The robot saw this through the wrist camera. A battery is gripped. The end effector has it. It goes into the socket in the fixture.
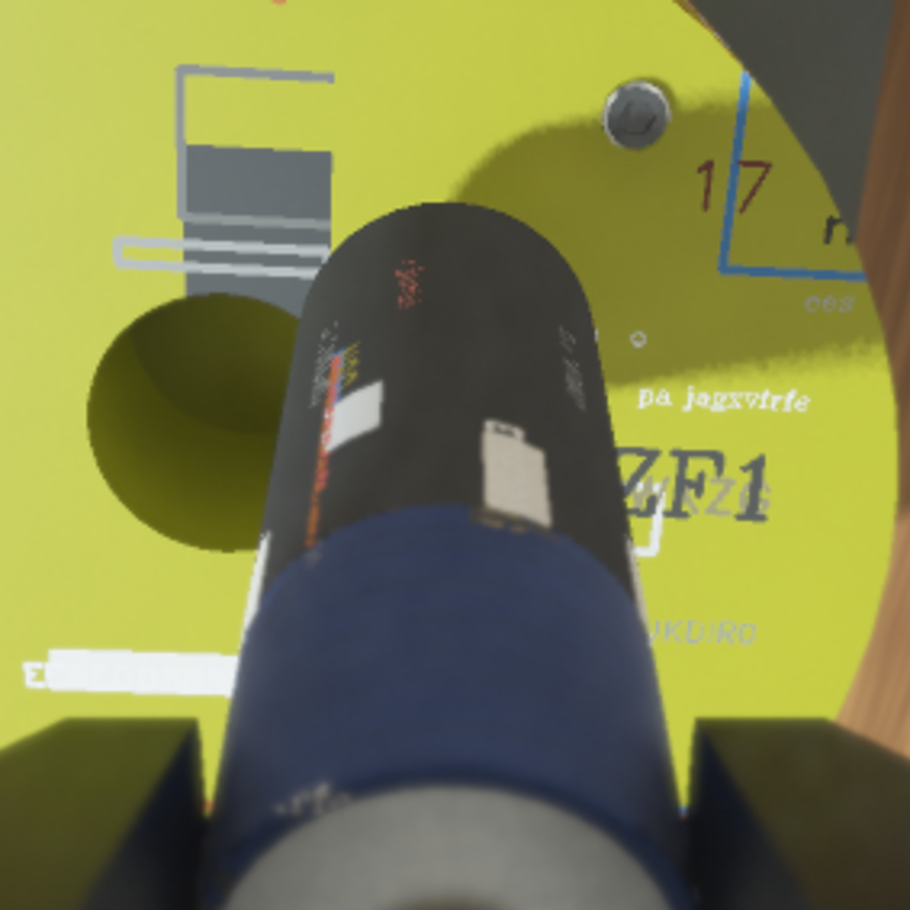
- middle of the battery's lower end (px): [446, 348]
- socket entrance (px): [224, 427]
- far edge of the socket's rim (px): [217, 551]
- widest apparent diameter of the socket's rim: 277 px
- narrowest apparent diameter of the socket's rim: 255 px
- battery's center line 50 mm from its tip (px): [446, 720]
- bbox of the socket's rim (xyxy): [87, 293, 360, 551]
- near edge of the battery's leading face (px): [464, 201]
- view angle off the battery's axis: 21 degrees
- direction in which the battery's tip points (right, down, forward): [-0.02, -0.55, 0.84]
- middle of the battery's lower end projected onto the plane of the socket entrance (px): [442, 287]

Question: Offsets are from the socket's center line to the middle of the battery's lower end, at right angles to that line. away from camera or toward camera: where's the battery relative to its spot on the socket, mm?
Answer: toward camera, 13.1 mm

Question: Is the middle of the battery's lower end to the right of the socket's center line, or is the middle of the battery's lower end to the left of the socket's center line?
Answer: right

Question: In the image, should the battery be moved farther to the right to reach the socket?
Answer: No

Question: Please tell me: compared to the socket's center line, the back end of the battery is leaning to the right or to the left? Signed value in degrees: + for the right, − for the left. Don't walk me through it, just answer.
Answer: -1

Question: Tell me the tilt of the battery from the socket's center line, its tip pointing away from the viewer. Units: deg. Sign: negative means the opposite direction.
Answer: -3
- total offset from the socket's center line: 20.7 mm
